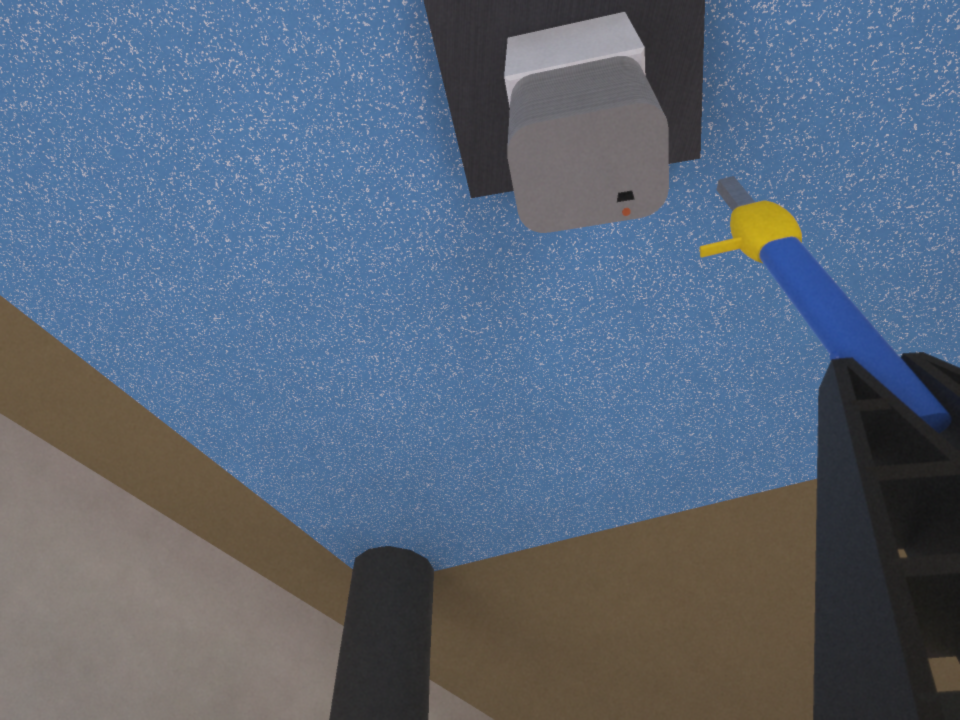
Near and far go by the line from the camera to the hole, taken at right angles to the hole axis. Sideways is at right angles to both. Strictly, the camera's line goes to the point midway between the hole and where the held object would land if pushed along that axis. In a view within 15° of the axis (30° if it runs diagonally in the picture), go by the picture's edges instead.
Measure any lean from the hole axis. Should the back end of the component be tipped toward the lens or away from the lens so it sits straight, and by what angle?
Toward the lens, 3°
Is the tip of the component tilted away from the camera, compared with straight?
No
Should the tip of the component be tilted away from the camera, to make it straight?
Yes
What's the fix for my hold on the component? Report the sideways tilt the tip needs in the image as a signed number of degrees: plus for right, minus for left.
5°
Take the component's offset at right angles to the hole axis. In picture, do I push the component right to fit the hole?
No
